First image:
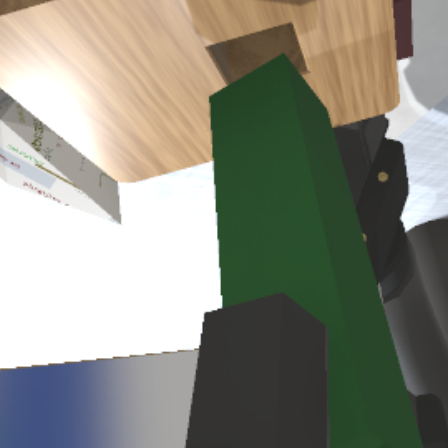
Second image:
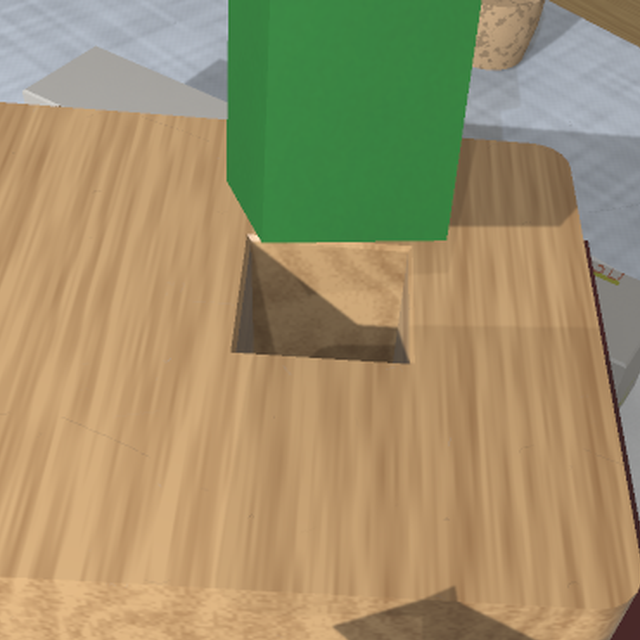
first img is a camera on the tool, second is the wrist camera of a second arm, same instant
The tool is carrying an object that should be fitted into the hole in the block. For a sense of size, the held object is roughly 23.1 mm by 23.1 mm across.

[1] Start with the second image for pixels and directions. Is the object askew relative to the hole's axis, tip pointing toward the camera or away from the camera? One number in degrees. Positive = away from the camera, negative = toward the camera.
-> -18
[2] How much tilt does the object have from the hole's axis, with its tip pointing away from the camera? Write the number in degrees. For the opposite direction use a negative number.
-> -18
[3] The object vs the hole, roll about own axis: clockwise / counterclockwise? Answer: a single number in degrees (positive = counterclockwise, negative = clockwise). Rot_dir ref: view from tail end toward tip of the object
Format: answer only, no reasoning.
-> 16
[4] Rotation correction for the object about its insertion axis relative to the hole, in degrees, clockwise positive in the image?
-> +16
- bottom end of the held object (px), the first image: [270, 103]
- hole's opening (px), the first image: [261, 60]
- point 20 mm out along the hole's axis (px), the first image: [273, 120]
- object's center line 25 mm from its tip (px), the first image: [281, 167]
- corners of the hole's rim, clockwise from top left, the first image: [207, 47], [292, 23], [308, 72], [233, 93]
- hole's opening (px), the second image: [326, 296]
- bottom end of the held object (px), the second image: [331, 209]
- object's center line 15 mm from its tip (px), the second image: [340, 85]
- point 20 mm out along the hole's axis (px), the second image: [333, 172]
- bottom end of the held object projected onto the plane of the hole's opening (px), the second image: [326, 295]
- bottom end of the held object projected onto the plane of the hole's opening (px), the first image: [260, 60]
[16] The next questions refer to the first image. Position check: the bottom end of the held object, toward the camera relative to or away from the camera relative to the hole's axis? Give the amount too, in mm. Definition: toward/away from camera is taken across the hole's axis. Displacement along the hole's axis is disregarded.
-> 0 mm
